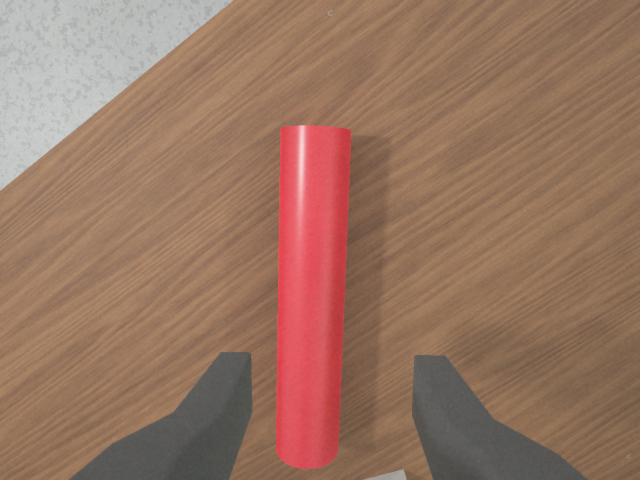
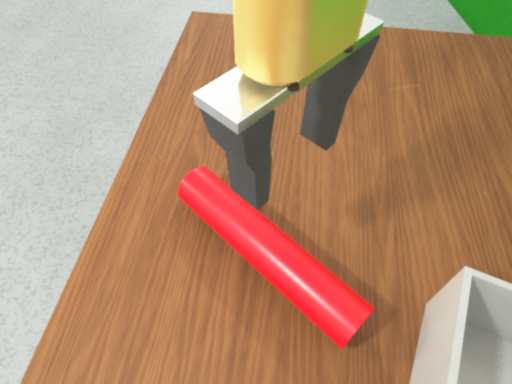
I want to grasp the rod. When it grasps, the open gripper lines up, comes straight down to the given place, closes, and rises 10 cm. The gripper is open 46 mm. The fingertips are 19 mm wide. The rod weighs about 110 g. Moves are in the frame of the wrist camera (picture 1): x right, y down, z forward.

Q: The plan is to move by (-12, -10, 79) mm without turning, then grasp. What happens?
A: It's held firmly, and lifts cleanly.
